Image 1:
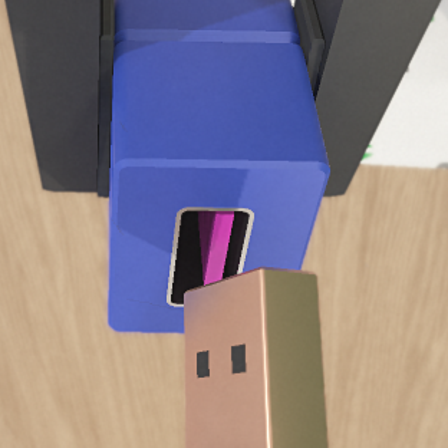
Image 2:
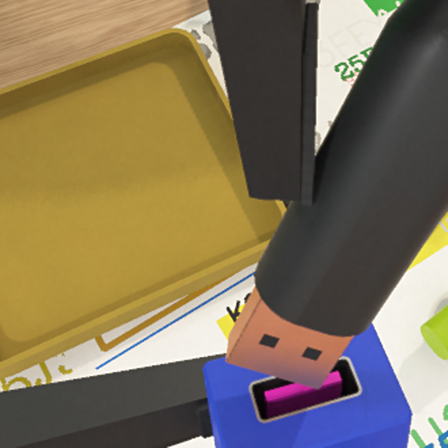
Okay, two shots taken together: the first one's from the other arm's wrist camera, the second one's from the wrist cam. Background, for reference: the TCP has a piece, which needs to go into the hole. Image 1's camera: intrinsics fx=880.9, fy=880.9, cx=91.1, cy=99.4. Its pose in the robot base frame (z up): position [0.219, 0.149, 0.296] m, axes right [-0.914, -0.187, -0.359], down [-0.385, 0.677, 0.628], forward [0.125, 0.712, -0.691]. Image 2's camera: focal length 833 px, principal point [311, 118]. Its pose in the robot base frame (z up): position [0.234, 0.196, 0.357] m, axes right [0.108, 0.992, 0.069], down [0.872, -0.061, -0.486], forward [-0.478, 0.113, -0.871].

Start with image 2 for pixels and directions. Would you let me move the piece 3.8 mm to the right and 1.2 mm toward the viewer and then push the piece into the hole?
No. Swing the piece's back end 23.5 deg to the left and 6.1 deg toward the viewer, pivoting on its tip. Turn it 20.0 deg anticlockwise, as seen from its back end. Then make that move, and slide it straight in.

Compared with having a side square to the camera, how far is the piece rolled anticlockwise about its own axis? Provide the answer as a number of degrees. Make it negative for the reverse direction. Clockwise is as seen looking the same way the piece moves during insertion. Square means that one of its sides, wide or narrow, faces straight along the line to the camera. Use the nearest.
21.3

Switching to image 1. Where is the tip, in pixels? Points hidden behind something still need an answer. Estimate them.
[245, 281]

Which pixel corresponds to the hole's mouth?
[207, 260]

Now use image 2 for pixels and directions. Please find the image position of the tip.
[273, 362]

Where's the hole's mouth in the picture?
[305, 388]

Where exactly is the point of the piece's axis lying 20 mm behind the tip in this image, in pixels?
[341, 248]

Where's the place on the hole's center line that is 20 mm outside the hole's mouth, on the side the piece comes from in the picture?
[304, 287]

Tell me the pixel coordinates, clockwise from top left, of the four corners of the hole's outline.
[250, 385], [346, 357], [360, 392], [261, 421]

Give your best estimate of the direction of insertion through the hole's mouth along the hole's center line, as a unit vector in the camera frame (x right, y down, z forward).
[0.00, 0.75, 0.66]

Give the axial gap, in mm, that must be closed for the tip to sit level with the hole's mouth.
4.2 mm

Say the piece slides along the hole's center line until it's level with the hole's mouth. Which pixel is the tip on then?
[274, 381]

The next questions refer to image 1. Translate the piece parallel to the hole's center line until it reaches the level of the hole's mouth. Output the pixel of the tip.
[240, 235]
